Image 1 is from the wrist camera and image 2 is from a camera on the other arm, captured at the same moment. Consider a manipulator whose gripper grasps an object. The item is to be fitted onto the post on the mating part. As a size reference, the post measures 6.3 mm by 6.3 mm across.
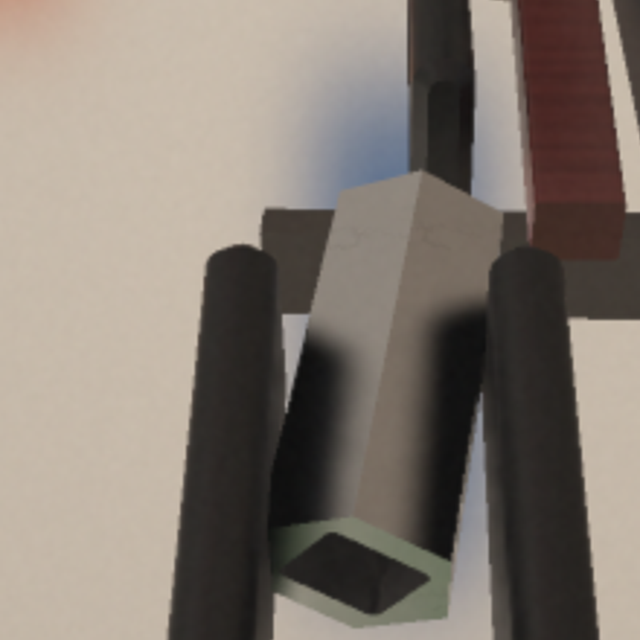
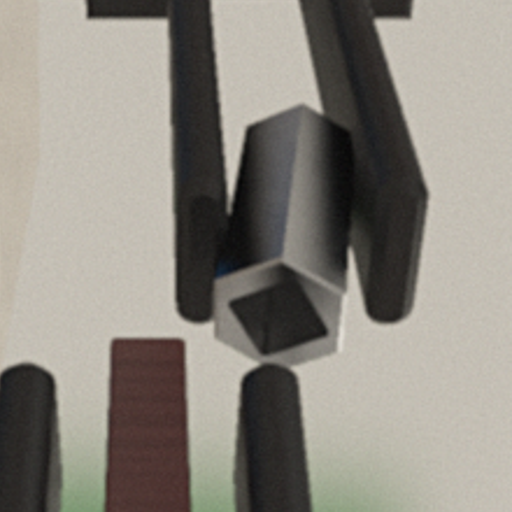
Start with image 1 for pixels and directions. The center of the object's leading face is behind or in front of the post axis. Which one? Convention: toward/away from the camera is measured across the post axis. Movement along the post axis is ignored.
in front
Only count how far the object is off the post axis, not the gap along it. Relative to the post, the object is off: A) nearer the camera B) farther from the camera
A
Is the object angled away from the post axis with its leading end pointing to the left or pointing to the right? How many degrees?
right, 9.2°
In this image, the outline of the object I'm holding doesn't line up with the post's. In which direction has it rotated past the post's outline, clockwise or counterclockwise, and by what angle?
Clockwise, 30.3°.
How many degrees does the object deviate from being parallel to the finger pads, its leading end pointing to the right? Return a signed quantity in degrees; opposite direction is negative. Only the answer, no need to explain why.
9.2
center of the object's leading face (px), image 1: (420, 229)
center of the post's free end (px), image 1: (577, 232)
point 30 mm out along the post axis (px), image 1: (620, 638)
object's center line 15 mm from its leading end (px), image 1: (384, 415)
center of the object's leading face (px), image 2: (278, 318)
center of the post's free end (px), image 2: (147, 366)
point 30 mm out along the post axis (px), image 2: (148, 172)
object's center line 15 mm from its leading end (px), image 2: (291, 218)
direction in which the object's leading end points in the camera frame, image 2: [-0.17, 0.53, -0.83]
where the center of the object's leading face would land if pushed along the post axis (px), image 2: (281, 338)
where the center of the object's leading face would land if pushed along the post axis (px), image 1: (420, 201)
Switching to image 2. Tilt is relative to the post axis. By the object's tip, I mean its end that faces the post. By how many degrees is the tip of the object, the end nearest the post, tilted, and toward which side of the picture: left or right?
9.2° to the left
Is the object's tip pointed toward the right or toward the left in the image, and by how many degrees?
Toward the left, 9.2°
